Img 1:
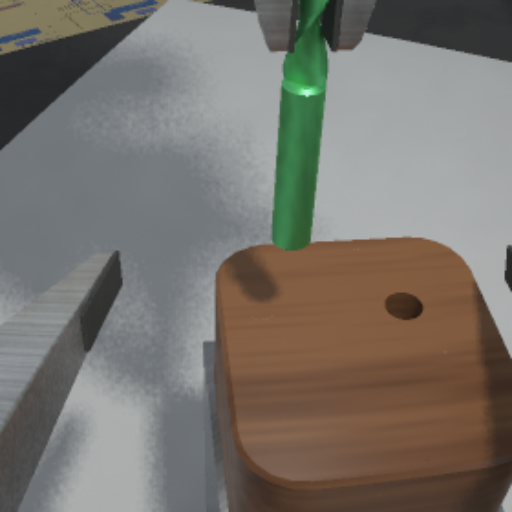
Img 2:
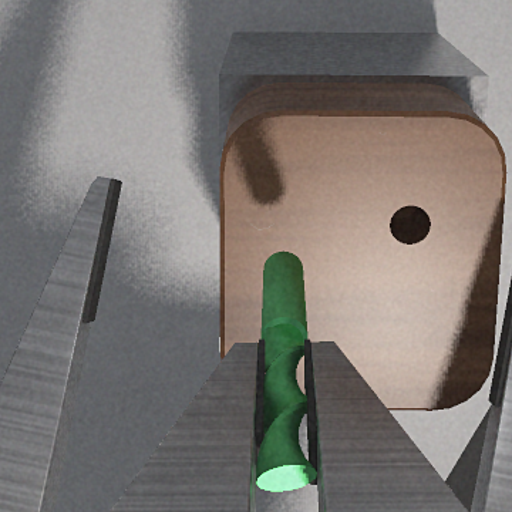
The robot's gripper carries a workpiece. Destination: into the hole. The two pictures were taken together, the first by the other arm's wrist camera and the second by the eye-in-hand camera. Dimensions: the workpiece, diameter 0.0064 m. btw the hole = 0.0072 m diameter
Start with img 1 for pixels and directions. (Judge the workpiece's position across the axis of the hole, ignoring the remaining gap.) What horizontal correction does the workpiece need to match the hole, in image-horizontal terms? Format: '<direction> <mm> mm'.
right 21.0 mm

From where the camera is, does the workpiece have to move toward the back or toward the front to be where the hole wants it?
back
